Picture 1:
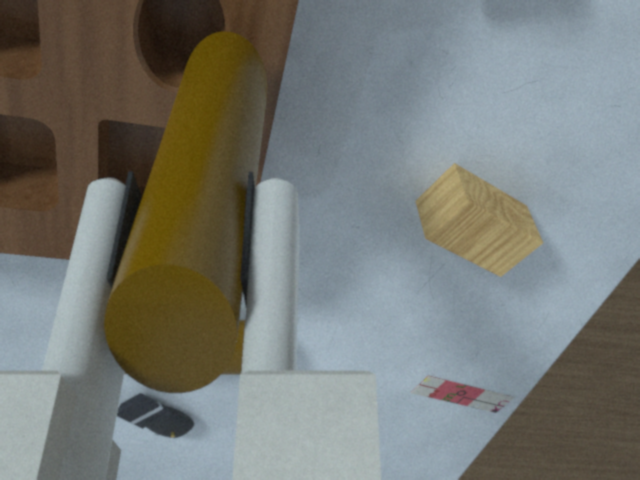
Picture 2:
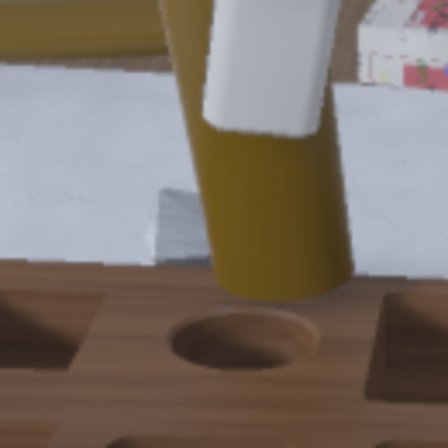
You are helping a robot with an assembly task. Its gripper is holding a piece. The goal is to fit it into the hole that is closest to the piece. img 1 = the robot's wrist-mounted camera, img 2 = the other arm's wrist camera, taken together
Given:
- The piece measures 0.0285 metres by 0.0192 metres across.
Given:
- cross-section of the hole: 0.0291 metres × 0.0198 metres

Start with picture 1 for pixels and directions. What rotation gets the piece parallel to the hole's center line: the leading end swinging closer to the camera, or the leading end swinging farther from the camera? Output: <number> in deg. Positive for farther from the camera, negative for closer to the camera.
-3
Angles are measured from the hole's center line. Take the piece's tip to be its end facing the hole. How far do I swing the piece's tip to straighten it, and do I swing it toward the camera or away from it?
3°, toward the camera
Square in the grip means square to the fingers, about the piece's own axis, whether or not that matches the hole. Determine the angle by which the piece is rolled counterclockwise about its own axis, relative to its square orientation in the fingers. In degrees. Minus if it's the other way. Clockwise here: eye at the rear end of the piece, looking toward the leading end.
-10
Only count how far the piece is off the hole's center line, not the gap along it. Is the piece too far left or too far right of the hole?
right
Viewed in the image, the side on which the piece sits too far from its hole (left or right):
Right
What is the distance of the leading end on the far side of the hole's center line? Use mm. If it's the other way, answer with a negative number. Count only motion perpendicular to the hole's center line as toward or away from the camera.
7.1
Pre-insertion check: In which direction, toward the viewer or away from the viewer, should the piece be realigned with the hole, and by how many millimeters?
Toward the viewer, 7.1 mm
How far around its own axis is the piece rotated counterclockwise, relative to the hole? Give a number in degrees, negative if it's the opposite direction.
3
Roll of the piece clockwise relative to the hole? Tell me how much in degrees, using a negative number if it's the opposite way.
-3
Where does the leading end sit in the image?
(225, 90)
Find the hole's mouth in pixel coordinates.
(181, 35)
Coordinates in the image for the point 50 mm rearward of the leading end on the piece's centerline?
(194, 229)
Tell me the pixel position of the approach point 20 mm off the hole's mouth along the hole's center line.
(174, 81)
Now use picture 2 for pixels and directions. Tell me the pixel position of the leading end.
(285, 271)
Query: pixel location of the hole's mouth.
(244, 337)
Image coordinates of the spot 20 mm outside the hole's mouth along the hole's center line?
(235, 254)
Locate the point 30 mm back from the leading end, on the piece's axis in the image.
(265, 148)
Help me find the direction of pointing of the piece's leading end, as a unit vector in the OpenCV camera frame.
[0.00, 0.78, 0.62]
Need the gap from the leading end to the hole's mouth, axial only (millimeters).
9.1 mm
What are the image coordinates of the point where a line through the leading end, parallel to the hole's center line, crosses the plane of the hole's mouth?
(288, 307)
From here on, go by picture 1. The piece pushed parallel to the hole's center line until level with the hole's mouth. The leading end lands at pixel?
(226, 69)
